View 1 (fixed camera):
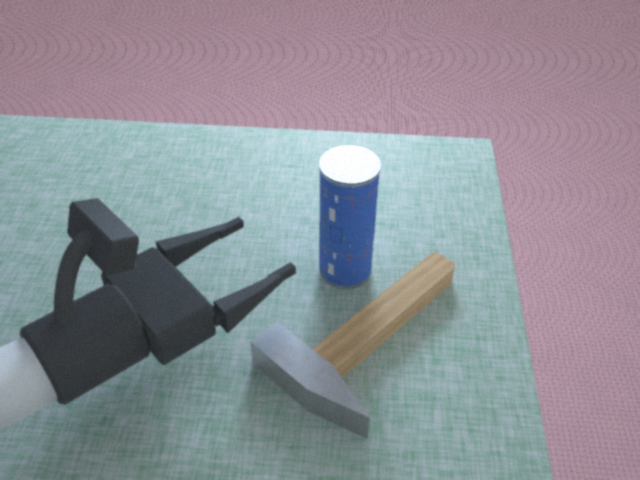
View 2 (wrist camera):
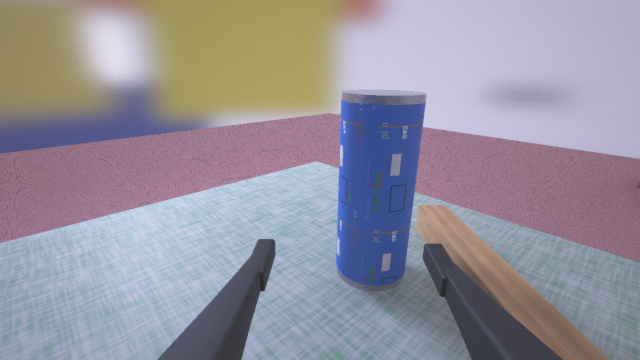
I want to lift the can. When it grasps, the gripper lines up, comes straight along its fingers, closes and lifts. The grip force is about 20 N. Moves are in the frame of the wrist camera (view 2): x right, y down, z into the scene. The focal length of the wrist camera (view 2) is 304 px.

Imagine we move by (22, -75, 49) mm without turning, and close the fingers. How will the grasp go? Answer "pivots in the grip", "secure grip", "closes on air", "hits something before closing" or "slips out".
secure grip

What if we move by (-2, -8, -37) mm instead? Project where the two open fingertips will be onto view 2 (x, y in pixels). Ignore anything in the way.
(255, 248) and (452, 253)

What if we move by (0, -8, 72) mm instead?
(290, 213) and (388, 216)

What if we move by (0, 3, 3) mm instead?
(276, 251) and (421, 255)
